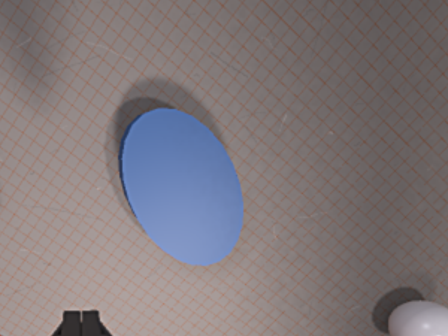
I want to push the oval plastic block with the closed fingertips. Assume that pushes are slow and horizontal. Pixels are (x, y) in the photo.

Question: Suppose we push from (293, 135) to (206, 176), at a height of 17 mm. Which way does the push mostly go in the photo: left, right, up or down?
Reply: left

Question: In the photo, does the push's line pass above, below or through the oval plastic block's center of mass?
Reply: Through it

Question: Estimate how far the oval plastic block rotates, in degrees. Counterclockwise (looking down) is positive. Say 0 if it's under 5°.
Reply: 0
